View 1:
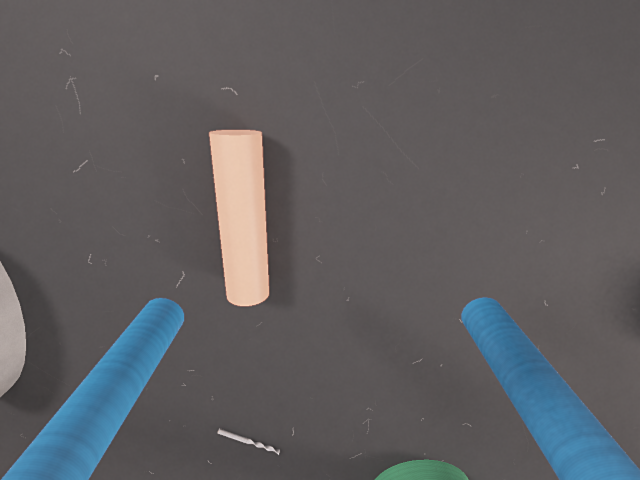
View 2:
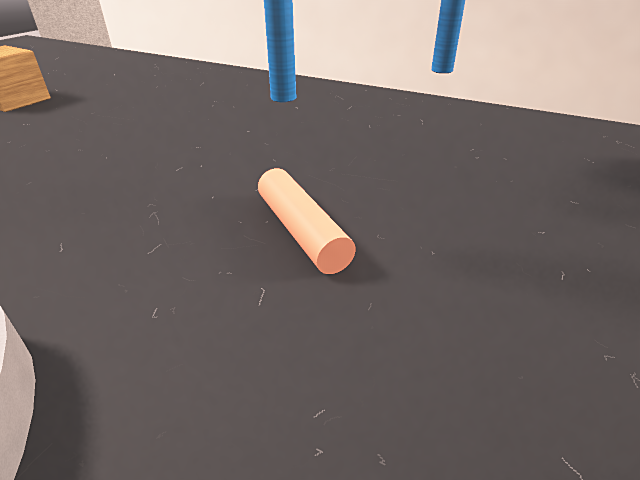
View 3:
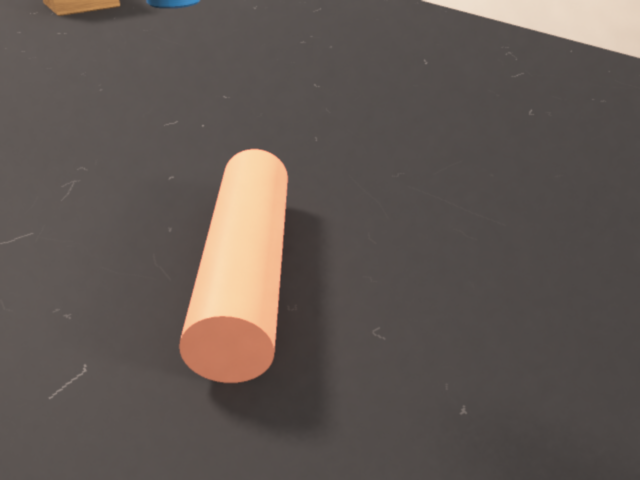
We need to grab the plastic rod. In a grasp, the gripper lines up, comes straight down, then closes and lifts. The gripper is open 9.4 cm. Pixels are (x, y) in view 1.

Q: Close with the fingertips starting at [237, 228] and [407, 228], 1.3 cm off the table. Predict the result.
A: A finger hits the plastic rod on the way in.
